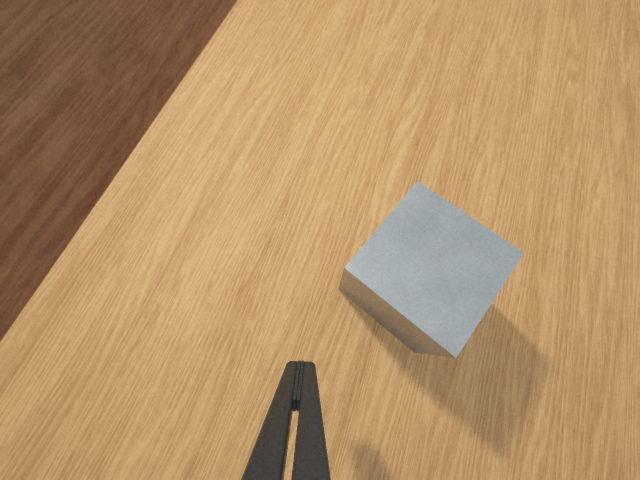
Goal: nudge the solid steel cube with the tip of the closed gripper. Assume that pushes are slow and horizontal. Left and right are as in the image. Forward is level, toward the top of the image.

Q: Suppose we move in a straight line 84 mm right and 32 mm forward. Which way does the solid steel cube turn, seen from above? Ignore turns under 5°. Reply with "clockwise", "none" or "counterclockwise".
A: counterclockwise
